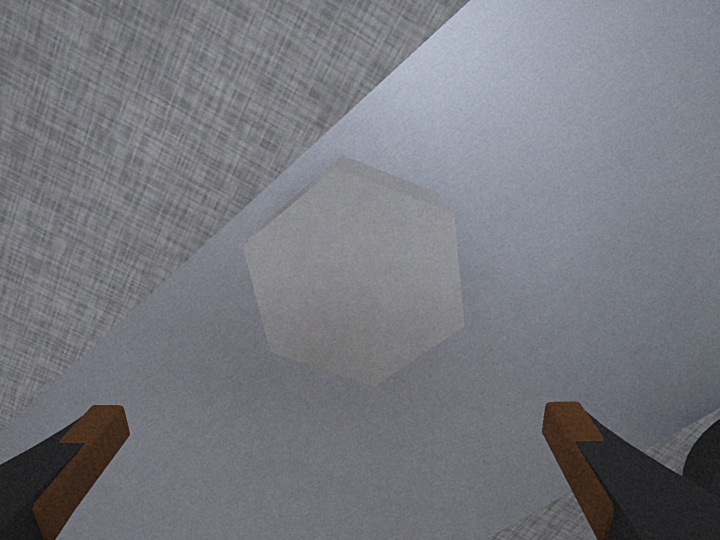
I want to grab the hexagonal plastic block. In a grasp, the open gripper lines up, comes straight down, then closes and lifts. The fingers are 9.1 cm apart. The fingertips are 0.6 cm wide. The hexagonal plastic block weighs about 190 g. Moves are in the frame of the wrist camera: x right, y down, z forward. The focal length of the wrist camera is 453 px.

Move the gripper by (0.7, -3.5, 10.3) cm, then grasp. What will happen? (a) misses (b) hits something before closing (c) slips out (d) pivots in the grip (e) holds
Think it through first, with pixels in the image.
Open fingertips: (259, 266) and (463, 263)
Their height above the table: 0.9 cm
Way in: clear.
The fingers overlap it by 3.2 cm from their tips.
Width at the pads: 7.8 cm
Once gripped, the pads press on it about 10° from head-on.
Weight: about 190 g
Center of mass: (358, 268), 0.3 cm horizontally from the middle of where it's gripped
The pads can hold that.
Answer: e

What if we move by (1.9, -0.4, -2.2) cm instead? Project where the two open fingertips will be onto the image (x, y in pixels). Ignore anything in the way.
(171, 439) and (709, 437)

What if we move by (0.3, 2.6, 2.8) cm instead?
(189, 479) and (513, 478)

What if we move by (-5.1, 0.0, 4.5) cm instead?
(41, 372) and (321, 370)

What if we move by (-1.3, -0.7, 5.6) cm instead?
(173, 344) and (436, 341)

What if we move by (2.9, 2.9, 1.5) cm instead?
(271, 515) and (635, 516)

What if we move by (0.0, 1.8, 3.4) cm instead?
(187, 441) and (495, 440)
